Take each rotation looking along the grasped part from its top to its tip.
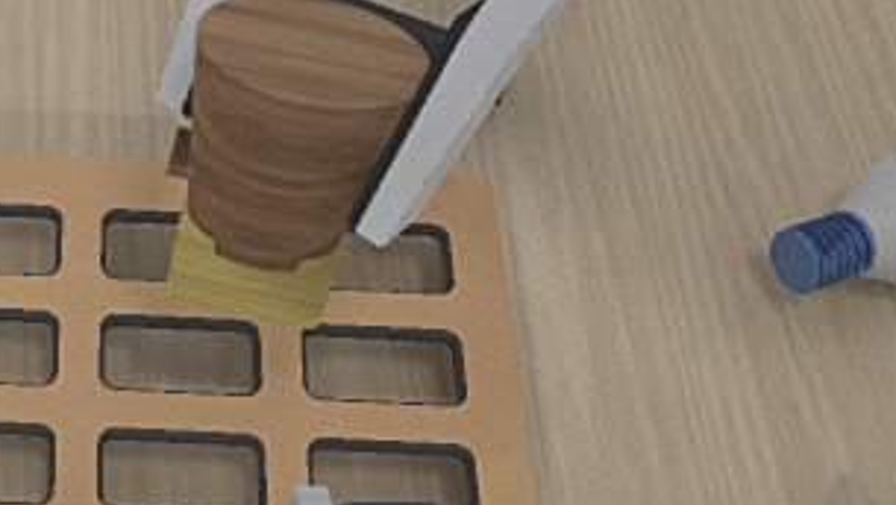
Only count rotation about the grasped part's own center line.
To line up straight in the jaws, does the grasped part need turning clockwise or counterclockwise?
Clockwise
